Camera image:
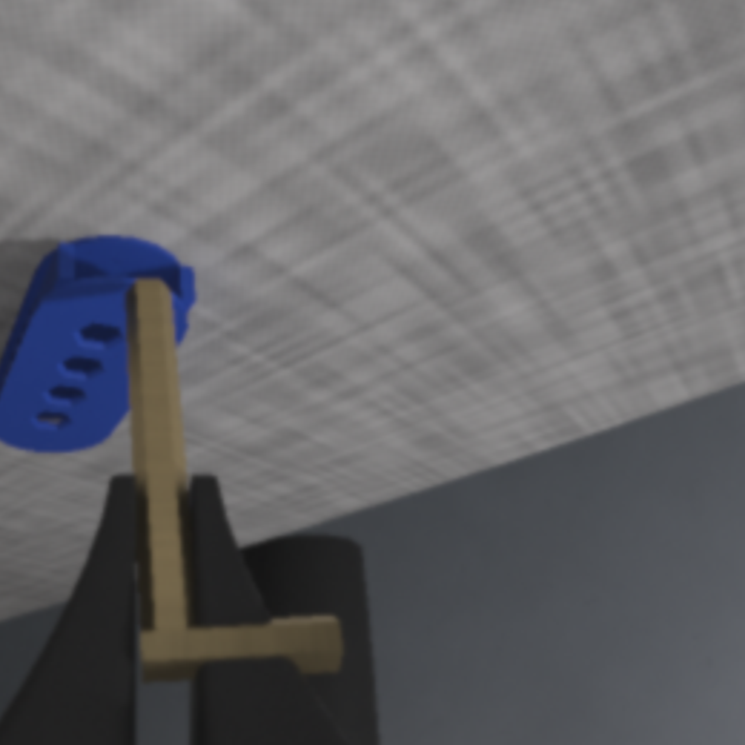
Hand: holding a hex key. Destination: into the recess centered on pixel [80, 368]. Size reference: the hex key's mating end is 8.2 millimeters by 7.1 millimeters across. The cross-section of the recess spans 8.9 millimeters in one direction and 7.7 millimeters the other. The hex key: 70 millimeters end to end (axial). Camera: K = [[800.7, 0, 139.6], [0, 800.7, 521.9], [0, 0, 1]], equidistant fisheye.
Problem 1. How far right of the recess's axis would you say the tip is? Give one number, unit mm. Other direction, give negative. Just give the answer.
13.1

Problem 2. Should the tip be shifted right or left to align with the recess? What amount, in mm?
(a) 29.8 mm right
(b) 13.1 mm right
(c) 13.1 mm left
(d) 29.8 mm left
c

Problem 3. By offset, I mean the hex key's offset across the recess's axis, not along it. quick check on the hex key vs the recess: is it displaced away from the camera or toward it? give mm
toward the camera, 33.6 mm

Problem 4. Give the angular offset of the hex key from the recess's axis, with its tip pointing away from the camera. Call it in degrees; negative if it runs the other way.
8

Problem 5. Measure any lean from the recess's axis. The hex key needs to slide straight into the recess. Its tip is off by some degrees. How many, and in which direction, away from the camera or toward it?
8 degrees, away from the camera.

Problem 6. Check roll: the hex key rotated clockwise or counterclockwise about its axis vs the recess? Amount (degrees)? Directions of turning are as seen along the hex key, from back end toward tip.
Hard to tell from this view: probably between 11° counterclockwise and 41° counterclockwise. I'd look again from closer, or from another side.
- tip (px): (147, 290)
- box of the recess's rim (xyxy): [61, 358, 100, 377]
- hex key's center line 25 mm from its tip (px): (155, 405)
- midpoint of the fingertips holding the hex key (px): (163, 482)
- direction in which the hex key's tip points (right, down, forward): [-0.04, -0.89, 0.45]
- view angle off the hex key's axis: 47°
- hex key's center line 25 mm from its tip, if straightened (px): (152, 417)
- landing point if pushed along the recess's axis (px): (147, 275)
